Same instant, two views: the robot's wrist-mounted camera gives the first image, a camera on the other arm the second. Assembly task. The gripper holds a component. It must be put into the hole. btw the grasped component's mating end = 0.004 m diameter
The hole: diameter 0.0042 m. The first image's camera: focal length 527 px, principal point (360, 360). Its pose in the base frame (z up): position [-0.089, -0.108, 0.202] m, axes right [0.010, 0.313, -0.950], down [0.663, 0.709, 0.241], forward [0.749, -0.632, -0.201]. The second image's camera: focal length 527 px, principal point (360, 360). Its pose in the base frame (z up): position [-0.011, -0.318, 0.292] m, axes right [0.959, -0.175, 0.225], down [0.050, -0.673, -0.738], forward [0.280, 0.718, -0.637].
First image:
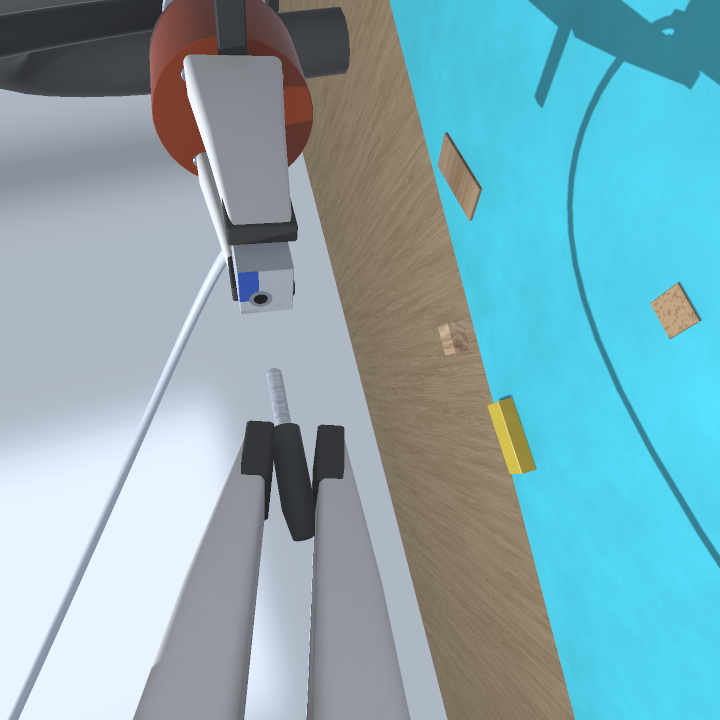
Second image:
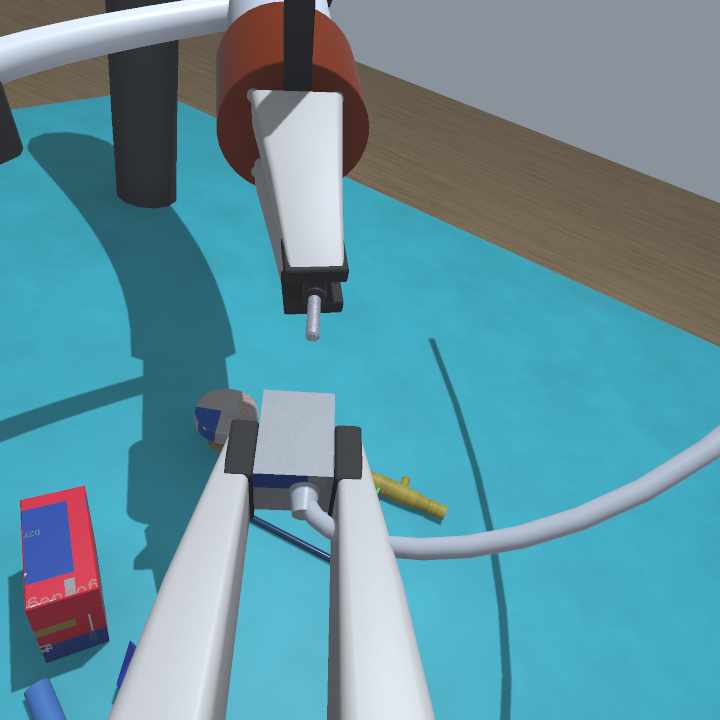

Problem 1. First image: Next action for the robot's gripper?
It's lined up and straight, so slide it straight in.
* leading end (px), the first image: (273, 371)
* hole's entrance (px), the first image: (260, 299)
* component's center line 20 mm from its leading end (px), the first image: (285, 437)
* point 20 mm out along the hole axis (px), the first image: (270, 353)
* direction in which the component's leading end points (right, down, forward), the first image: [-0.24, -0.81, 0.54]
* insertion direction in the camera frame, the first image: [-0.23, -0.81, 0.54]
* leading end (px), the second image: (312, 338)
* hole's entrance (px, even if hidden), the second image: (308, 407)
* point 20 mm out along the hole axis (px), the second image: (311, 352)
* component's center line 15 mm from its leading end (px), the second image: (314, 304)
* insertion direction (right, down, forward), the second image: [0.03, 0.72, -0.70]
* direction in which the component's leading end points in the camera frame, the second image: [0.03, 0.72, -0.70]
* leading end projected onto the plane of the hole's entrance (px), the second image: (308, 407)
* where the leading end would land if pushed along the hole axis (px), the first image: (260, 299)
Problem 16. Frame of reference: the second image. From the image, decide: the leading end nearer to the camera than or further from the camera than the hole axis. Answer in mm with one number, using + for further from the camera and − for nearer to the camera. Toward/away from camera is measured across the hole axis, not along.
0.0
